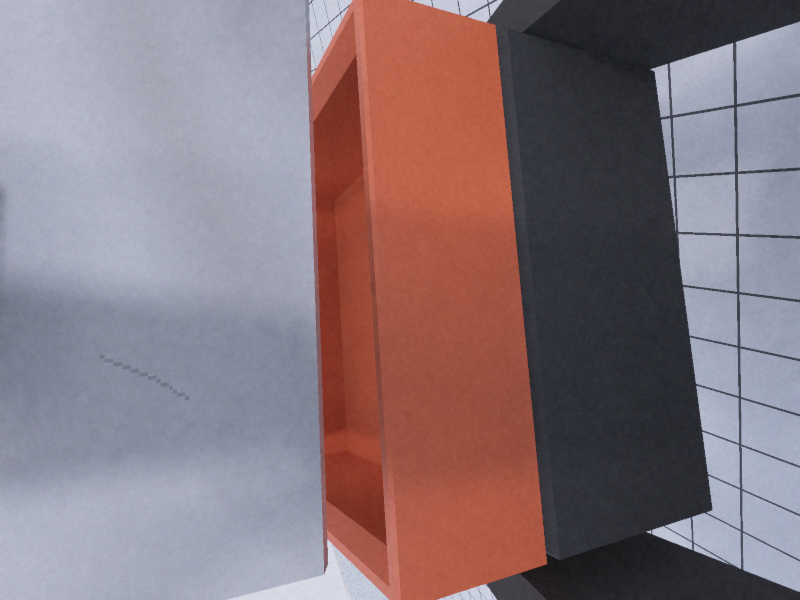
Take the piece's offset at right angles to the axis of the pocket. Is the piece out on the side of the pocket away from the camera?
No
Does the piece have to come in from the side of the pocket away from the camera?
No
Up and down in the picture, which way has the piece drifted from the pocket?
Up
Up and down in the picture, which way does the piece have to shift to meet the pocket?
Down
